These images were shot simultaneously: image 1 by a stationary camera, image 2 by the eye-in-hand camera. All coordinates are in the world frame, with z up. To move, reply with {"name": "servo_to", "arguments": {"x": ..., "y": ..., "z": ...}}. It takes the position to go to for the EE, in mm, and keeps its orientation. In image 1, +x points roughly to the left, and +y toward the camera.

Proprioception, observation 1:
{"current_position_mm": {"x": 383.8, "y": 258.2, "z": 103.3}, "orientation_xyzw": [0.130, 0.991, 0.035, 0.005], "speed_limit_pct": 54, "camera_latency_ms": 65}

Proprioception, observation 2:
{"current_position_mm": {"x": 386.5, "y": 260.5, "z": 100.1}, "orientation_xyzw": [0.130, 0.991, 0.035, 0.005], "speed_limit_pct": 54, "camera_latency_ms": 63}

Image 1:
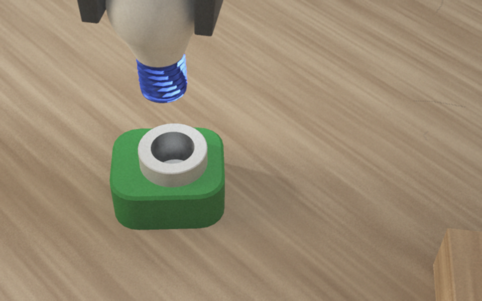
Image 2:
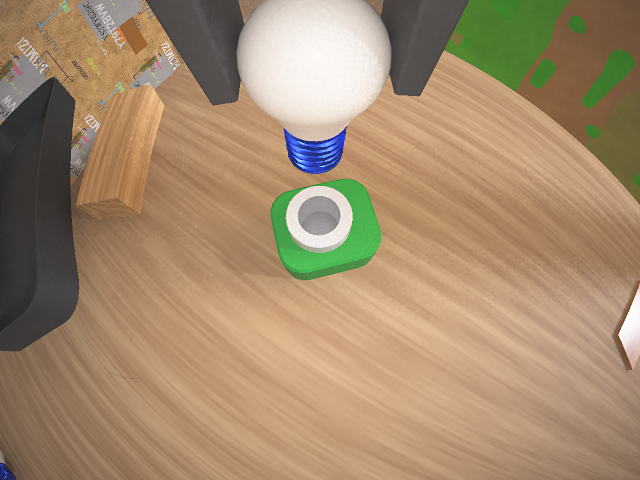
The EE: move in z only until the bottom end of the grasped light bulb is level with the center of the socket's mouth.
{"name": "servo_to", "arguments": {"x": 386.5, "y": 260.5, "z": 63.1}}

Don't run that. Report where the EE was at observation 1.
{"x": 383.8, "y": 258.2, "z": 103.3}
